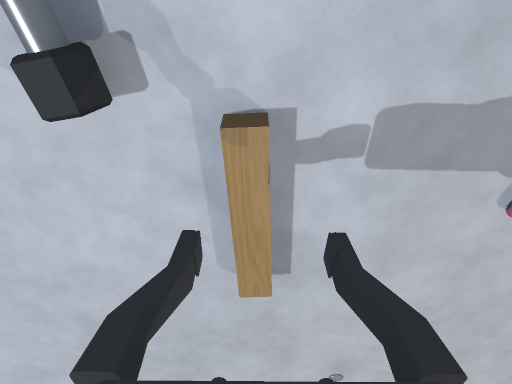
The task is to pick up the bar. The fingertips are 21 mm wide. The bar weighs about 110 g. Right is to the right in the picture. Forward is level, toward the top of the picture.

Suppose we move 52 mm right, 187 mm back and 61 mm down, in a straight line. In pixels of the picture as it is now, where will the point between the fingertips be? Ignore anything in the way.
(306, 327)

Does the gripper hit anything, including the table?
No

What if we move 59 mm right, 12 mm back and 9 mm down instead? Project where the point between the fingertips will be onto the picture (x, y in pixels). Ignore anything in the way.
(356, 248)

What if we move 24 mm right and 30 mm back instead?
(300, 278)

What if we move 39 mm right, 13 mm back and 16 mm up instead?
(334, 281)

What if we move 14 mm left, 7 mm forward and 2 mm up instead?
(239, 237)

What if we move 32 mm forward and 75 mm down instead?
(261, 139)

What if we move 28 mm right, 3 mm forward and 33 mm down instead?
(305, 205)

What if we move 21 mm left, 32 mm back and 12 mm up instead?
(228, 297)

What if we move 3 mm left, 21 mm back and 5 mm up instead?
(257, 275)
